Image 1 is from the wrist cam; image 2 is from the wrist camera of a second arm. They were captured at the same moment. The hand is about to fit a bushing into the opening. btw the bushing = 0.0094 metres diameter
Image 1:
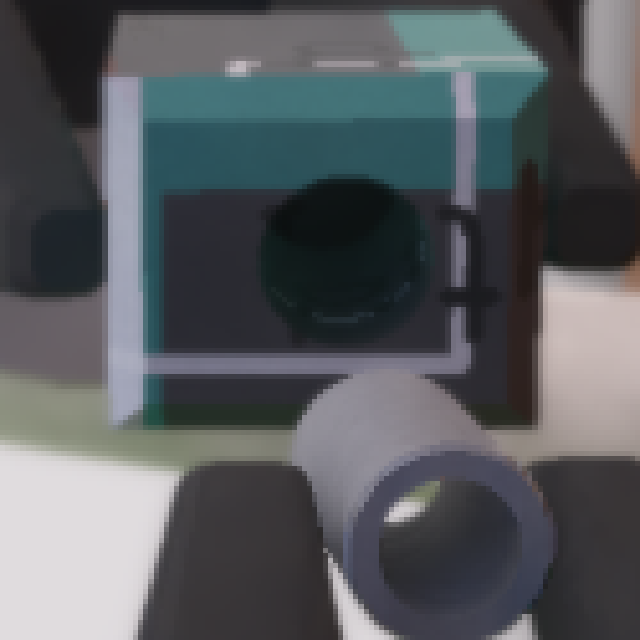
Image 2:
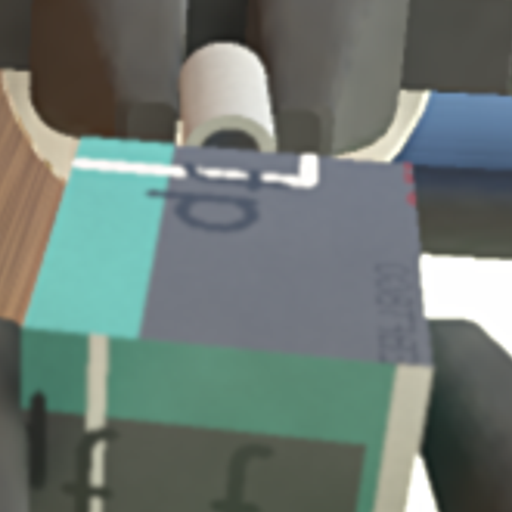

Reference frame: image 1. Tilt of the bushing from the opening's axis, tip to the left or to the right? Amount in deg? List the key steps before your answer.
Tip at (383, 461)
10 mm back along its center line: (422, 513)
If it were straight, that would be at (398, 526)
The difference has a component of 24.1 px to the right
At about 21.99 px/mm, that's 24.1 / 21.99 = 1.1 mm
Its rear end leans asin(1.1 / 10) = 6° that way, so its tip points to the left
Answer: left, 6°

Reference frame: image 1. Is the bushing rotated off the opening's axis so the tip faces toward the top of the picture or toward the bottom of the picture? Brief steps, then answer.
Tip at (383, 461)
10 mm back along its center line: (422, 513)
If it were straight, that would be at (398, 526)
The difference has a component of 12.9 px toward the top of the picture
At about 20.77 px/mm, that's 12.9 / 20.77 = 0.6 mm
Its rear end leans asin(0.6 / 10) = 3° that way, so its tip points toward the bottom of the picture
Answer: down

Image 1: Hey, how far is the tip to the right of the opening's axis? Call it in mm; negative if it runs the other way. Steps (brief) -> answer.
Tip at (383, 461), opening at (345, 261)
Gap along the axis ≈ 26.3 mm
Pushed straight in, it lands at (351, 330)
Its miss has a component of 7.9 px to the right
Scale that way ≈ 16.9 px/mm
Offset = 7.9 / 16.9 = 0.5 mm
Answer: 0.5

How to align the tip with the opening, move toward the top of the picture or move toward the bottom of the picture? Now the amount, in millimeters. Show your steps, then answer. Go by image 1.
Tip at (383, 461), opening at (345, 261)
Gap along the axis ≈ 26.3 mm
Pushed straight in, it lands at (351, 330)
Its miss has a component of 68.5 px toward the bottom of the picture
Scale that way ≈ 16.34 px/mm
Offset = 68.5 / 16.34 = 4.2 mm
Answer: up, 4.2 mm
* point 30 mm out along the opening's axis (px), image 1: (381, 400)
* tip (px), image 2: (229, 155)
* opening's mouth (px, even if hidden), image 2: (220, 251)
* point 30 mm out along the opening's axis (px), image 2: (238, 102)
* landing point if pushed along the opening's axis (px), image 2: (212, 292)
